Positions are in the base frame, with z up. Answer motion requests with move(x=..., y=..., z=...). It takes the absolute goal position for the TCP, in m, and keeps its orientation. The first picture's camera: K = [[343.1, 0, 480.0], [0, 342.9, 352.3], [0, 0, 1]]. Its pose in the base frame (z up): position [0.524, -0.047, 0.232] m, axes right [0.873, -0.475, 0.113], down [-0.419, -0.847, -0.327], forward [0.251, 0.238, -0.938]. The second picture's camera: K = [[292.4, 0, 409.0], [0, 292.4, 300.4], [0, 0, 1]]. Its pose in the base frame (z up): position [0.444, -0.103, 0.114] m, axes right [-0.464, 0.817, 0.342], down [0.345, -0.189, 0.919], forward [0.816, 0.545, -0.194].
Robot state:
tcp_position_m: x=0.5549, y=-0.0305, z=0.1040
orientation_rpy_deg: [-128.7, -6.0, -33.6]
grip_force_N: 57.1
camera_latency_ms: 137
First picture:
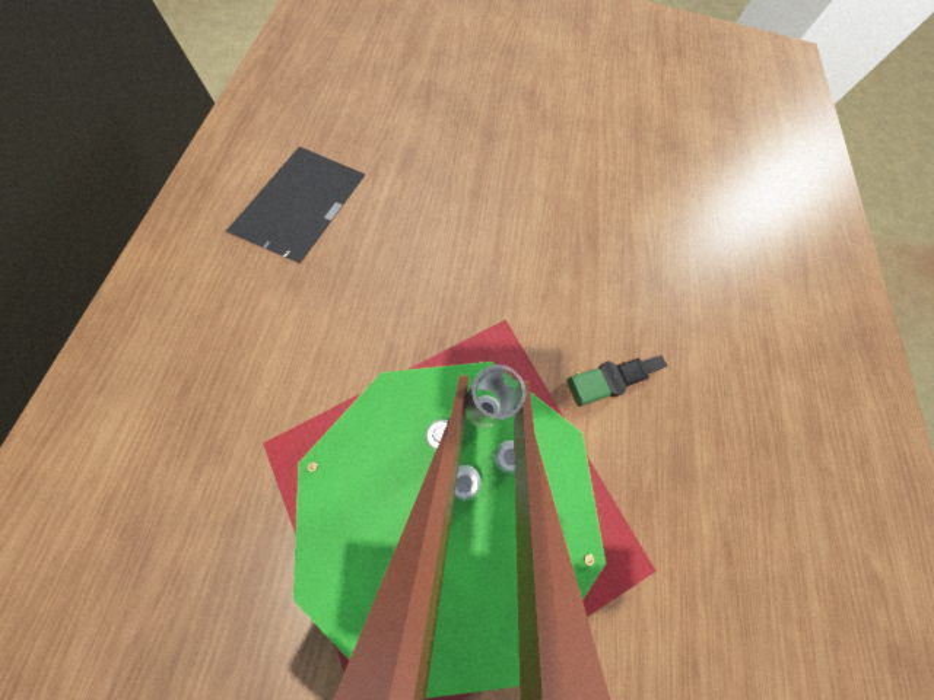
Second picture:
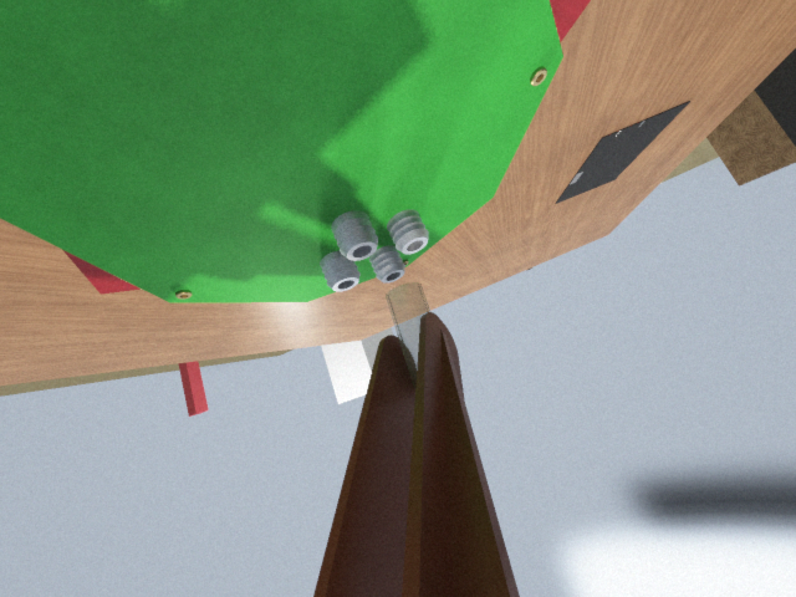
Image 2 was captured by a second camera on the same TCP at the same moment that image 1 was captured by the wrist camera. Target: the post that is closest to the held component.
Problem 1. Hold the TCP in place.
move(x=0.5549, y=-0.0305, z=0.1040)
